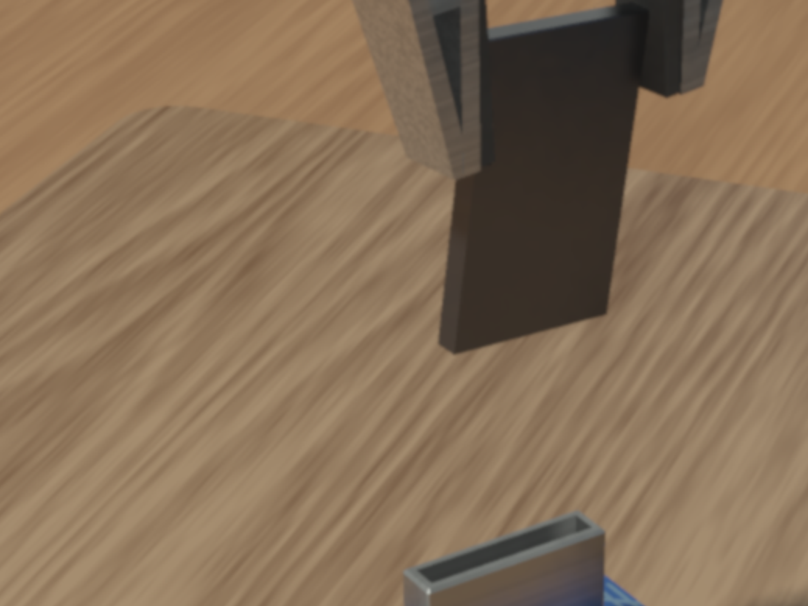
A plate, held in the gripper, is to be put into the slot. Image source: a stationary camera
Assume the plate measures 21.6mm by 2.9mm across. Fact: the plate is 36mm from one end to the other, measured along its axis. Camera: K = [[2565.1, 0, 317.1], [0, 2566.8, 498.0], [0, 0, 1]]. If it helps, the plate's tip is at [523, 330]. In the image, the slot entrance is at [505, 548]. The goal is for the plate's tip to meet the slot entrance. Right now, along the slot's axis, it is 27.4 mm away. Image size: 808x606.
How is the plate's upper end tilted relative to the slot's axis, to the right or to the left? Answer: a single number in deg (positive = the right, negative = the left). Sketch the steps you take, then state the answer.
Bottom at [523, 330]
30 mm back along its center line: [556, 72]
If it were straight, that would be at [524, 72]
The difference has a component of 31.2 px to the right
At about 9.67 px/mm, that's 31.2 / 9.67 = 3.2 mm
Its upper end leans asin(3.2 / 30) = 6° that way, so its bottom points to the left
=> +6
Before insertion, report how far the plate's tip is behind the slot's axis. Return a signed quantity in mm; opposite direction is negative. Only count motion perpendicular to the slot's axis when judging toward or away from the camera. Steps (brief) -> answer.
Bottom at [523, 330], slot at [505, 548]
Gap along the axis ≈ 27.4 mm
Pushed straight in, it lands at [522, 542]
Its miss has a component of 6.2 px away from the viewer
Scale that way ≈ 4.62 px/mm
Offset = 6.2 / 4.62 = 1.3 mm
=> +1.3
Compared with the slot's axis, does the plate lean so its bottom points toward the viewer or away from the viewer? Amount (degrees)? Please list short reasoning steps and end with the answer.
Bottom at [523, 330]
30 mm back along its center line: [556, 72]
If it were straight, that would be at [524, 72]
The difference has a component of 1.9 px away from the viewer
At about 3.6 px/mm, that's 1.9 / 3.6 = 0.5 mm
Its upper end leans asin(0.5 / 30) = 1° that way, so its bottom points toward the viewer
=> 1 degree toward
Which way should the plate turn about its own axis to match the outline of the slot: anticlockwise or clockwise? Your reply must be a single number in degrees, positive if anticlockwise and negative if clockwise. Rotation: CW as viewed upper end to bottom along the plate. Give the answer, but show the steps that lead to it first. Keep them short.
Across its bottom, its midline runs from [445, 350] to [598, 310]
Matched to the slot, that would run from [440, 347] to [603, 314]
So it's rolled about 5° anticlockwise
=> -5
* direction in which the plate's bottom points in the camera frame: [-0.07, 0.86, 0.50]
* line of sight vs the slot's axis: 58 degrees
